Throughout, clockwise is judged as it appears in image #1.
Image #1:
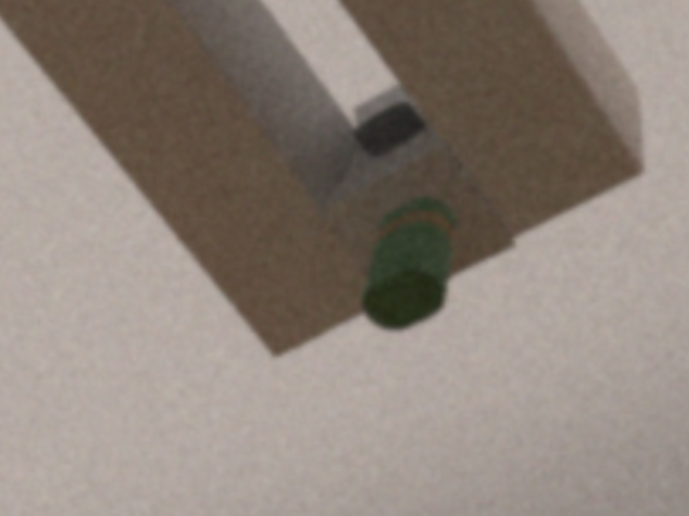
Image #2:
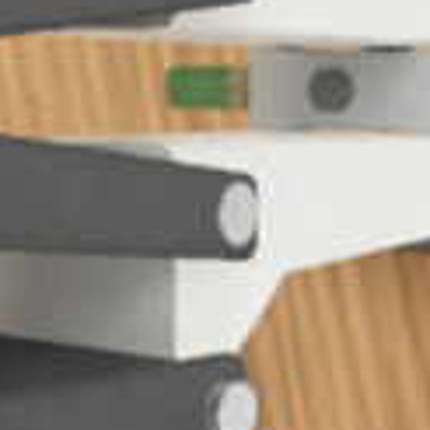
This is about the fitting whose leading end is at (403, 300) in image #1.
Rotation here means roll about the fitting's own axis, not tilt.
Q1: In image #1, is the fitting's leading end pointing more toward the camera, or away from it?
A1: toward
